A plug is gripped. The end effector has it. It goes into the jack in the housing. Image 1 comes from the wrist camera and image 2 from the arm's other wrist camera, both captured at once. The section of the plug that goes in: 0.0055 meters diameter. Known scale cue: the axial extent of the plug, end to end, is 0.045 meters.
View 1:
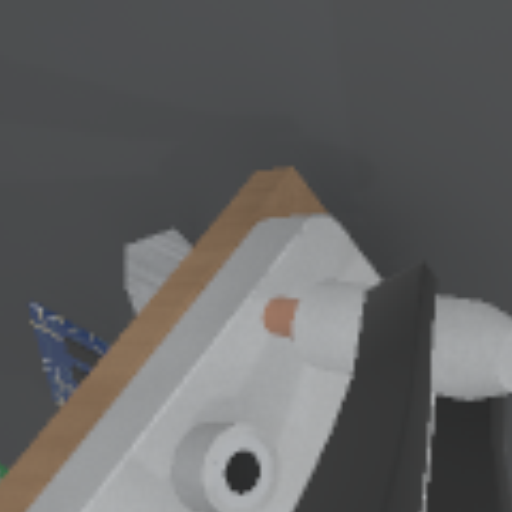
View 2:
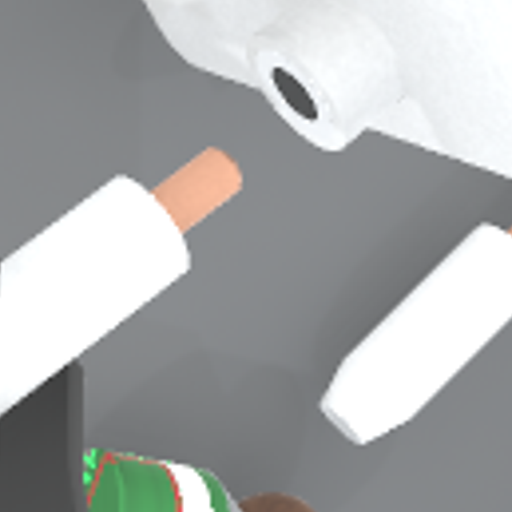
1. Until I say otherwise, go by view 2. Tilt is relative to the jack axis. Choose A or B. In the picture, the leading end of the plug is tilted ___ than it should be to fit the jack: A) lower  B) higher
A
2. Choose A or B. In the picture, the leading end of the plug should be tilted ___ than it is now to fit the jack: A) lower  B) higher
B
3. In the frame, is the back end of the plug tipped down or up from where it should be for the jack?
up
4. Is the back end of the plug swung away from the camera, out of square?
No
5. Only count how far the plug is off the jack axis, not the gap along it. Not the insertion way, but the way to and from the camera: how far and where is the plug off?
22 mm too far from the camera
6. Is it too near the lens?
No
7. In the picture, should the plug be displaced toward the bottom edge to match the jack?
No
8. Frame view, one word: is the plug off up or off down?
down
